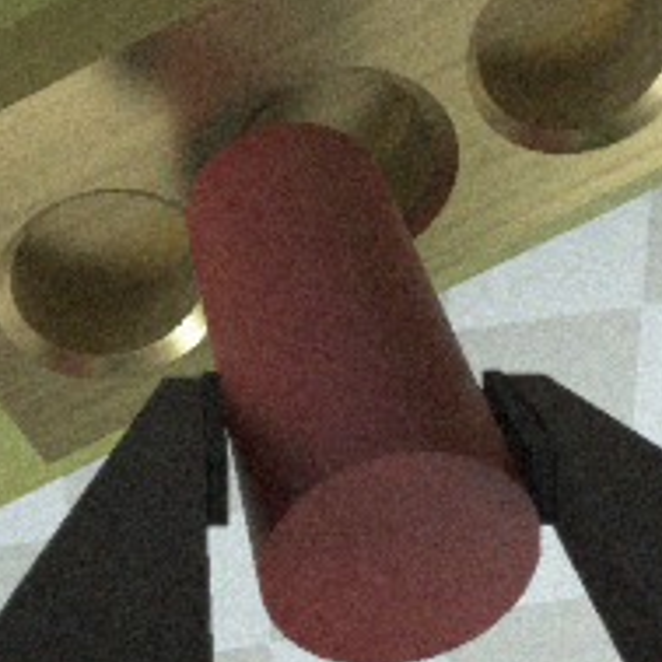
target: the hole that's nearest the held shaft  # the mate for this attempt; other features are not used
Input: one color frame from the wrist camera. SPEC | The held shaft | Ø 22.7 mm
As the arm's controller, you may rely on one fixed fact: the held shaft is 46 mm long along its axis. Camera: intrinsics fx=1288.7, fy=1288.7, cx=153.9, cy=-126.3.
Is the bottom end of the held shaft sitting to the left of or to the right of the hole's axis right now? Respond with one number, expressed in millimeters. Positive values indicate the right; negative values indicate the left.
-8
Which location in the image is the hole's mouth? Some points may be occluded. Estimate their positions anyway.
(342, 171)
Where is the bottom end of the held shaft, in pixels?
(286, 209)
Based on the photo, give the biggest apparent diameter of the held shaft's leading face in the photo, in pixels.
203 px
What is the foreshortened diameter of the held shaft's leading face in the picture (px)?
166 px
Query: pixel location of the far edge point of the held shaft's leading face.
(315, 285)
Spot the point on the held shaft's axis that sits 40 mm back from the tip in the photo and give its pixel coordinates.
(380, 499)
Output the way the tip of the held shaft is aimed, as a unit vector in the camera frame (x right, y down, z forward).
[-0.10, -0.36, 0.93]
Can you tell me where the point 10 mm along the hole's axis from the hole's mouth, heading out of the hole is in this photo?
(364, 224)
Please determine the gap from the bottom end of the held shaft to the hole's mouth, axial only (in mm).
4 mm
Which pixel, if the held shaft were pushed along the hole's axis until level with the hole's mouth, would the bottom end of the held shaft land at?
(279, 188)
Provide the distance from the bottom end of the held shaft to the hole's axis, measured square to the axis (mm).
8 mm
